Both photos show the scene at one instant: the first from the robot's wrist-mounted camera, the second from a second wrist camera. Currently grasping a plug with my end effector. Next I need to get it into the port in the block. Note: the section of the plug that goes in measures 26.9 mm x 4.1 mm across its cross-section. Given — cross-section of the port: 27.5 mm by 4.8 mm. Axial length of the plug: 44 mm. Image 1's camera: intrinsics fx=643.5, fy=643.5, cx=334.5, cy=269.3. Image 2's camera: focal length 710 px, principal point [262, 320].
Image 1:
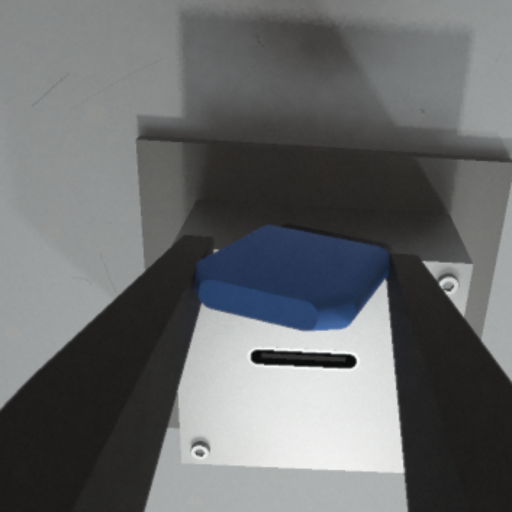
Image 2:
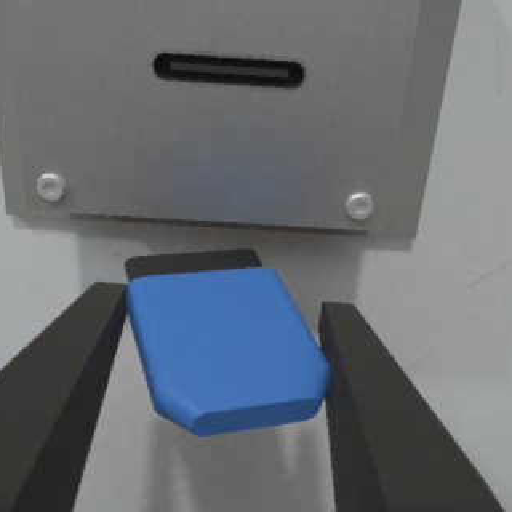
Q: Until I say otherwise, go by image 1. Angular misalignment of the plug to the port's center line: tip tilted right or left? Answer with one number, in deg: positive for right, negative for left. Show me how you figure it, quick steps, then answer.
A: Tip at [335, 241]
30 mm back along its center line: [287, 280]
If it were straight, that would be at [337, 306]
The difference has a component of 50.4 px left
At about 5.48 px/mm, that's 50.4 / 5.48 = 9.2 mm
Its rear end leans asin(9.2 / 30) = 18° that way, so its tip points right
=> 18

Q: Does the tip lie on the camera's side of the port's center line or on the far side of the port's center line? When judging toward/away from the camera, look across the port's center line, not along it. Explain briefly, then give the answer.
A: Tip at [335, 241], port at [303, 359]
Gap along the axis ≈ 5.7 mm
Pushed straight in, it lands at [335, 232]
Its miss has a component of 127.6 px towards the camera
Scale that way ≈ 3.6 px/mm
Offset = 127.6 / 3.6 = 35.4 mm
=> Camera's side

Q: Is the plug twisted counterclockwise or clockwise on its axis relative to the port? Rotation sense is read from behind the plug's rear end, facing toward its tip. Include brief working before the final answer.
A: Across its tip, its midline runs from [280, 230] to [392, 253]
Matched to the port, that would run from [280, 232] to [392, 251]
So it's rolled about 2° clockwise
=> Clockwise

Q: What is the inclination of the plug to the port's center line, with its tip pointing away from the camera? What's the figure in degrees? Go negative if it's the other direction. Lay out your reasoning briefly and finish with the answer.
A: Tip at [335, 241]
30 mm back along its center line: [287, 280]
If it were straight, that would be at [337, 306]
The difference has a component of 20.5 px towards the camera
At about 4.84 px/mm, that's 20.5 / 4.84 = 4.2 mm
Its rear end leans asin(4.2 / 30) = 8° that way, so its tip points away from the camera
=> 8

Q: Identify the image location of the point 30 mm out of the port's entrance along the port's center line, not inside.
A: [299, 437]

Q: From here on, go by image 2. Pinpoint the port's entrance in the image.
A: [229, 71]

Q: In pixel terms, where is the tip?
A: [191, 260]

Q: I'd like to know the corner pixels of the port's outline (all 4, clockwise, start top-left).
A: [153, 51], [304, 62], [302, 89], [154, 79]

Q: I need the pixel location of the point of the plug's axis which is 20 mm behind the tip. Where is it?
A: [217, 322]

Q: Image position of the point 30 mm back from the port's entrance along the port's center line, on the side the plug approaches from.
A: [221, 115]

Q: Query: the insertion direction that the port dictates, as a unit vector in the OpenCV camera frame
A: [0.00, -0.51, 0.86]

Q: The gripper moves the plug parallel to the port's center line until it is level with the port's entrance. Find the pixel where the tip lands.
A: [194, 248]

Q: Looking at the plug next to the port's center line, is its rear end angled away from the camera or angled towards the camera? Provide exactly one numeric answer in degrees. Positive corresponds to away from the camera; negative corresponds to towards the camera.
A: 5
